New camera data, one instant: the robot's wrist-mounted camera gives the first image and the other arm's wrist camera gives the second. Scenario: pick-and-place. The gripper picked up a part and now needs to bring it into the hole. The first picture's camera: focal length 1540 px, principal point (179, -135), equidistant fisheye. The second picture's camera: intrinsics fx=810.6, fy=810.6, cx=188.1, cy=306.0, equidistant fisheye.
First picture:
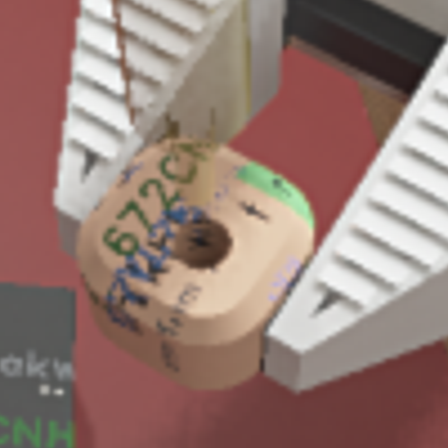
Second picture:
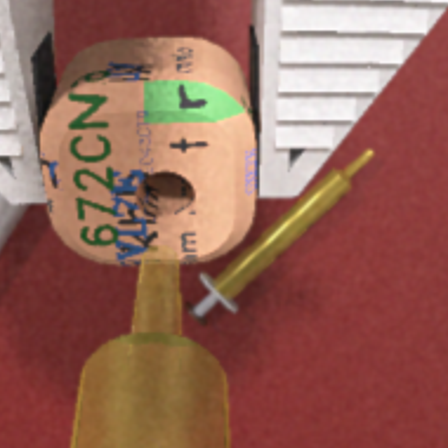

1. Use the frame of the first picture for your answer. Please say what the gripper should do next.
It's lined up and straight, so slide it straight in.
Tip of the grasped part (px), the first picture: (195, 192)
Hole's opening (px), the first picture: (202, 243)
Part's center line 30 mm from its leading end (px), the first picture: (182, 30)
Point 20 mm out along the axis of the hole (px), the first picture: (193, 154)
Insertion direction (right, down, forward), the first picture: [0.06, 0.65, 0.76]
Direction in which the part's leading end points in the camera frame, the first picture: [0.05, 0.65, 0.76]
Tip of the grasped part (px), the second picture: (160, 259)
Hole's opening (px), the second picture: (165, 197)
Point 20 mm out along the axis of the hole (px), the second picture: (158, 311)
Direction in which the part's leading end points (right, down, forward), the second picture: [0.00, -0.62, 0.79]
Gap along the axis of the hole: 12 mm
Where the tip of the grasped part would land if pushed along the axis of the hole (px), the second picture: (164, 198)
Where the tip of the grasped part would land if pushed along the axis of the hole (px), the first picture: (200, 243)
